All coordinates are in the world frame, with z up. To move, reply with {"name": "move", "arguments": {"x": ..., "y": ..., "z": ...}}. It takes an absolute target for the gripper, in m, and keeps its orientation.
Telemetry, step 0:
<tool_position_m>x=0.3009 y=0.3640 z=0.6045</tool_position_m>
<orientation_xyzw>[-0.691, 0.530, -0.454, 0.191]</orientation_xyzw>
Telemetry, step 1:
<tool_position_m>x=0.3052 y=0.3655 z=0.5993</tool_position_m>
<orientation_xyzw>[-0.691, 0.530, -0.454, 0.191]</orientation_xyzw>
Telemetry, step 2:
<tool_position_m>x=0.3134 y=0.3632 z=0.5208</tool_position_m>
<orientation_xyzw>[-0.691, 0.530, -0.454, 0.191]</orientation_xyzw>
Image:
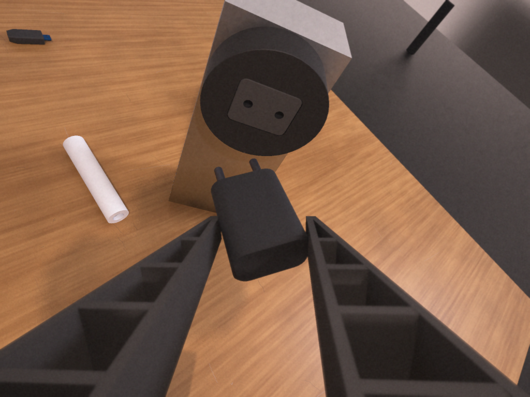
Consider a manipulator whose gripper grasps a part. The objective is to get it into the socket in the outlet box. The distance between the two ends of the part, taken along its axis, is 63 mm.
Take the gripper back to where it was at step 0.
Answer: {"name": "move", "arguments": {"x": 0.3009, "y": 0.3640, "z": 0.6045}}
